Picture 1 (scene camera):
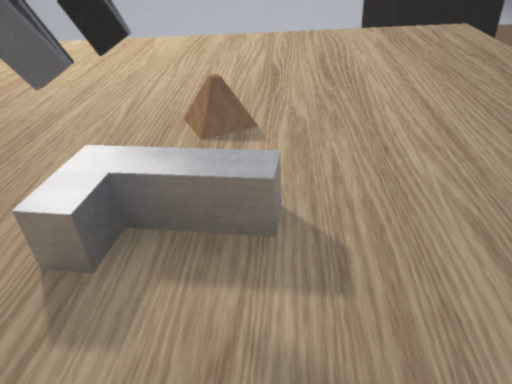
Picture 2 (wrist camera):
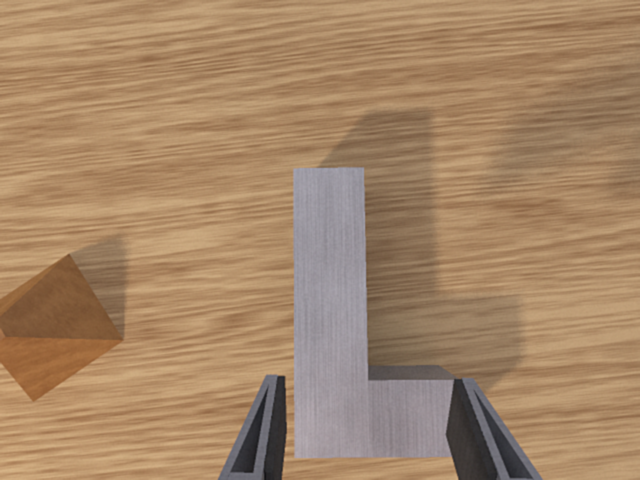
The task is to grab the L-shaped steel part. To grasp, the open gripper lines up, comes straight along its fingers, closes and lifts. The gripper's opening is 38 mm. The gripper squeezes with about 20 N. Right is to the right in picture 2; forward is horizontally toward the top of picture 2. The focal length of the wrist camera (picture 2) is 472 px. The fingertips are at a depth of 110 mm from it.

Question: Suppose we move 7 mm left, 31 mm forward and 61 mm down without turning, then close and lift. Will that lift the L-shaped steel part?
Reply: Yes.

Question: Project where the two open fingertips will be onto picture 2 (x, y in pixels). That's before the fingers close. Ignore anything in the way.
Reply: (282, 279) and (385, 280)
